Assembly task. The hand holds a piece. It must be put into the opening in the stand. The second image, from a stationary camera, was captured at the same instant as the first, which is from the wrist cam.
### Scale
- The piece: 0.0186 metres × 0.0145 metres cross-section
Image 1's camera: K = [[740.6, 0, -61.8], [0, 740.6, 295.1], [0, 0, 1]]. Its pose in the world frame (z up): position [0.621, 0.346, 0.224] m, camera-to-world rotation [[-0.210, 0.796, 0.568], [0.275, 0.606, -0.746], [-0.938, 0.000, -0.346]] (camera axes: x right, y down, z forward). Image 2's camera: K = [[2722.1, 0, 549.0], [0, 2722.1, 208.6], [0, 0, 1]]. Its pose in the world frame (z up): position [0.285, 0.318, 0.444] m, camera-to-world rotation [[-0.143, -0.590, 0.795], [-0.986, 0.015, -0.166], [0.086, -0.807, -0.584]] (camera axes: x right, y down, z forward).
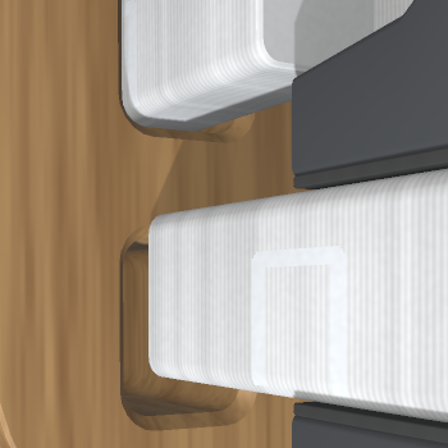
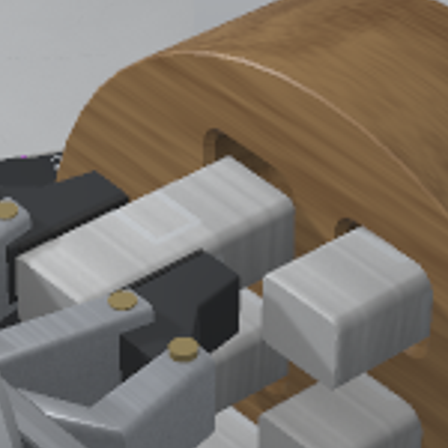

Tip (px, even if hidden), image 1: (198, 295)
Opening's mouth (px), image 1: (191, 326)
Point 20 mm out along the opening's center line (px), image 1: (336, 332)
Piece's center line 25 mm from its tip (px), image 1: (398, 295)
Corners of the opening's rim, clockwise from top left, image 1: (130, 235), (247, 239), (248, 411), (131, 419)
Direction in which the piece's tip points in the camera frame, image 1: [-0.36, 0.00, 0.93]
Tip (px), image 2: (260, 209)
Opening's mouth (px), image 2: (247, 196)
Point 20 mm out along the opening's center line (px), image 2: (157, 240)
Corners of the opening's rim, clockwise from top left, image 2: (209, 129), (289, 184), (286, 262), (207, 207)
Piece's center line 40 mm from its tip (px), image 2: (73, 302)
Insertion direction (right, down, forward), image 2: [0.69, -0.37, 0.62]
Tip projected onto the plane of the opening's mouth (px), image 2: (261, 209)
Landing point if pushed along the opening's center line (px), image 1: (196, 295)
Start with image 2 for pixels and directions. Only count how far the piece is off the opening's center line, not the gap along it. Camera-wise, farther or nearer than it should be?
Nearer
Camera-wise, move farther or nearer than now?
Farther
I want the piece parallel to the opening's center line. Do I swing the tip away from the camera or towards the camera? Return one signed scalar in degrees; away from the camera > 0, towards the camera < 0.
0.9
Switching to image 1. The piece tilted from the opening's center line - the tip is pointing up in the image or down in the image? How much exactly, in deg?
Up, 0.6 degrees
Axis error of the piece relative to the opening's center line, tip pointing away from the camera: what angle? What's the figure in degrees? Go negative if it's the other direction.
-0.7
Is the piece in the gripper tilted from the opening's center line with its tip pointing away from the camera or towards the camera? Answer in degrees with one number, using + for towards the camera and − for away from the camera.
0.7
